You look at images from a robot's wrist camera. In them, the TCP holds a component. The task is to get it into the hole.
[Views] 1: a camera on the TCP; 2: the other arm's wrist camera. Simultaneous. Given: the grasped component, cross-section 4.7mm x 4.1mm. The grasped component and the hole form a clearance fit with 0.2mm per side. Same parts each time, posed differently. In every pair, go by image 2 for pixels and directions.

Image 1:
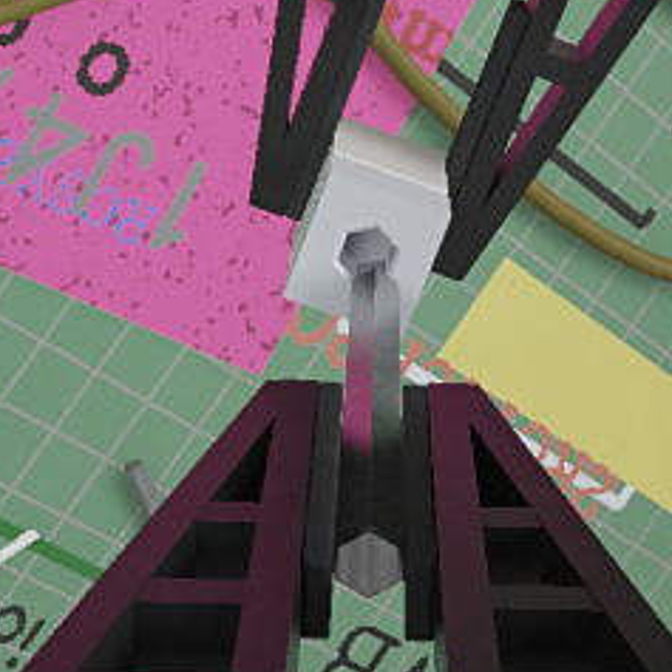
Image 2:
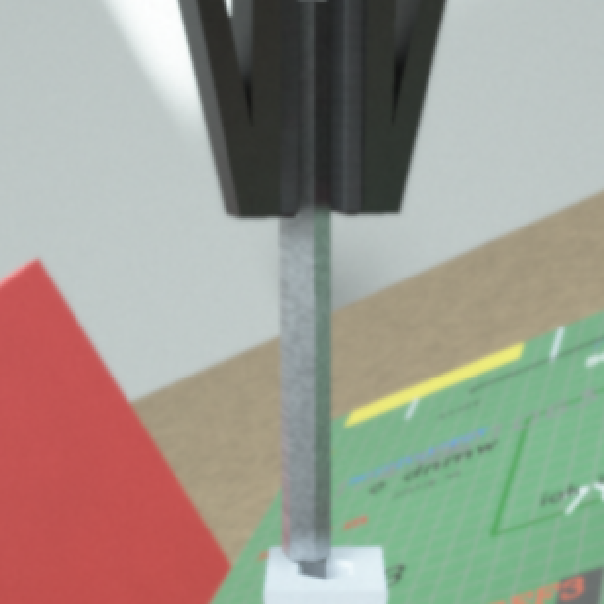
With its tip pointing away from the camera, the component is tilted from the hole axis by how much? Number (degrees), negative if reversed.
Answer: 0
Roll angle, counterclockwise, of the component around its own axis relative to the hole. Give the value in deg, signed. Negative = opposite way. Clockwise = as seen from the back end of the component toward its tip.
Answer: 19
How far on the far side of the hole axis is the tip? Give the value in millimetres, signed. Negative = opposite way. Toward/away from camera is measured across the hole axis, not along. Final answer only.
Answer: 2.7

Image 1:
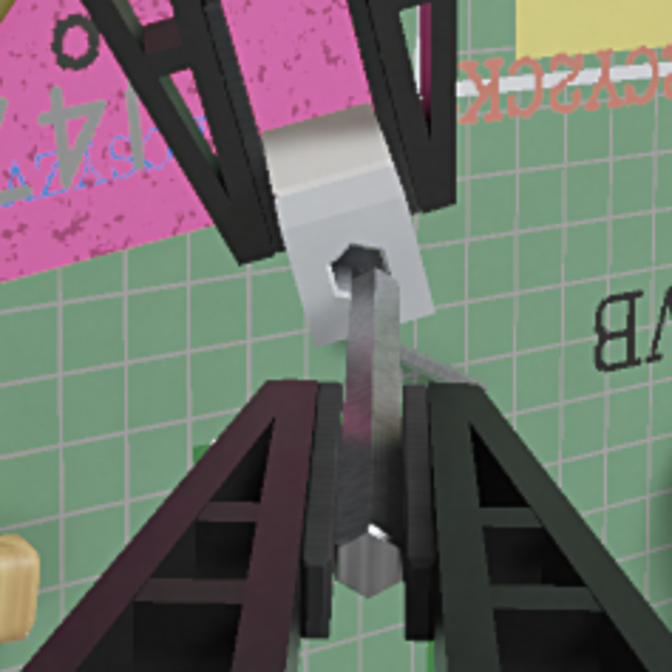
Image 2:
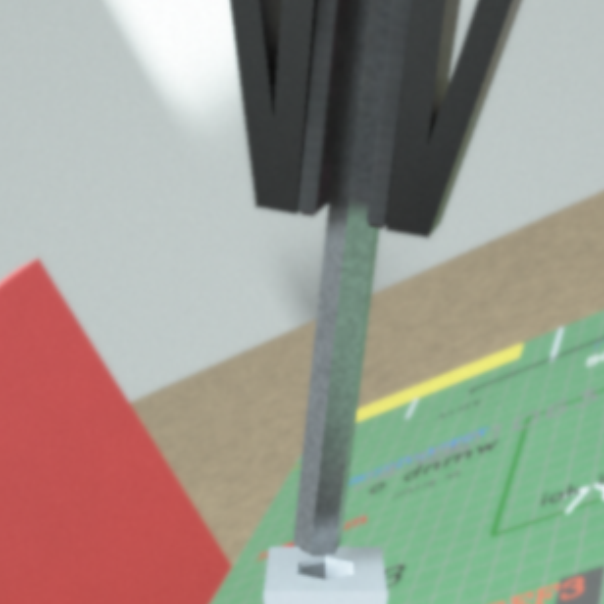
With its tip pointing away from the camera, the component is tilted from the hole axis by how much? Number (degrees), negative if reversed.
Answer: 10
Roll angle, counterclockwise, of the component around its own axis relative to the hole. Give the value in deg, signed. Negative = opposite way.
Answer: -15
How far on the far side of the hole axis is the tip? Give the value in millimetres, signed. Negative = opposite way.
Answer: 1.4

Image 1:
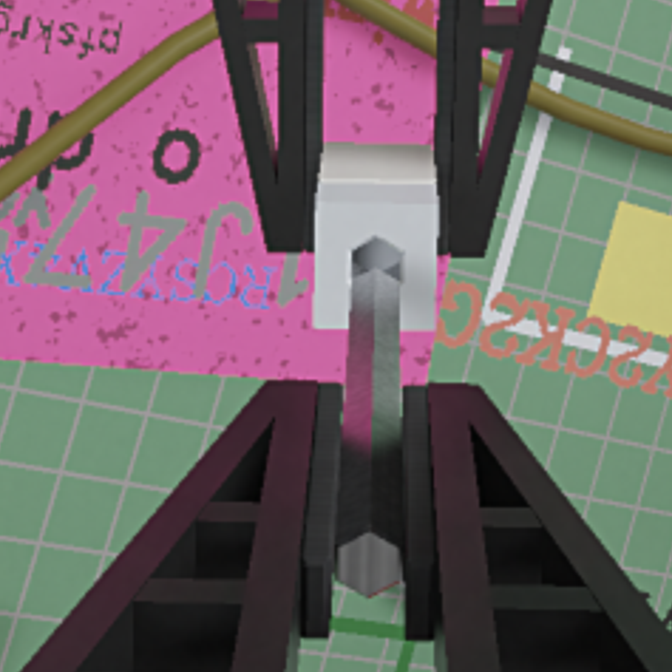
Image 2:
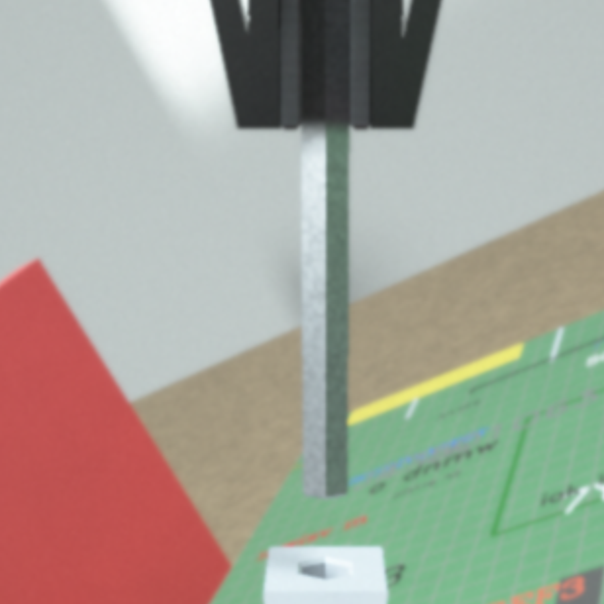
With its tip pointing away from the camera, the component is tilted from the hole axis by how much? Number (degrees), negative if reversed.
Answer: 0
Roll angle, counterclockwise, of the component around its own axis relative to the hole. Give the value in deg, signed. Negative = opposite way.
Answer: 0
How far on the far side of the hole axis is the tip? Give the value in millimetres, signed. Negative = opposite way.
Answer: 0.0
